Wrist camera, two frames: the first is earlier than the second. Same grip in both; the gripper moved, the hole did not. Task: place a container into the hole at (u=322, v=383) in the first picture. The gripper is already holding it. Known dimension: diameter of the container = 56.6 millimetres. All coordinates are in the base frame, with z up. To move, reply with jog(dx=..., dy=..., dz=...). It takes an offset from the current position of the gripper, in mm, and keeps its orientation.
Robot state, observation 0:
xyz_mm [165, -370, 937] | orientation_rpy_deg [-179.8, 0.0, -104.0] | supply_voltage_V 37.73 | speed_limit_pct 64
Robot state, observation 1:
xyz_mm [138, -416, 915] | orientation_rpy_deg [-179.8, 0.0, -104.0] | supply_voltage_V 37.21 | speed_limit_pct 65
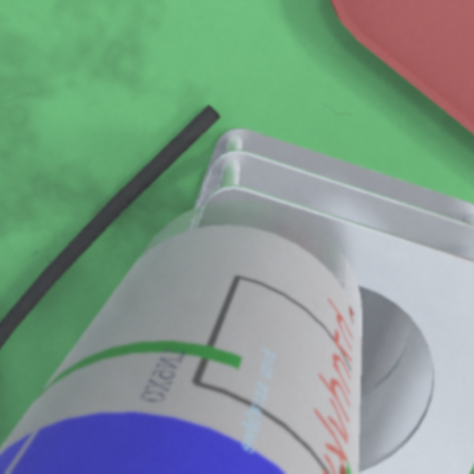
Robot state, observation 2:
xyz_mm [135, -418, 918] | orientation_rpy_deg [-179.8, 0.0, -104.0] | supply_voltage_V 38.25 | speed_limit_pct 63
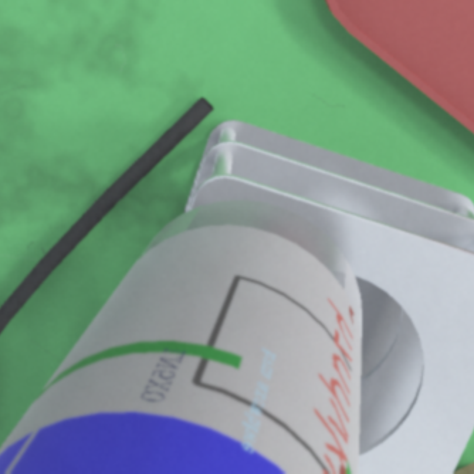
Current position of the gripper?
[135, -418, 918]
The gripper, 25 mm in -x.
jog(dx=-25, dy=0, dz=0)
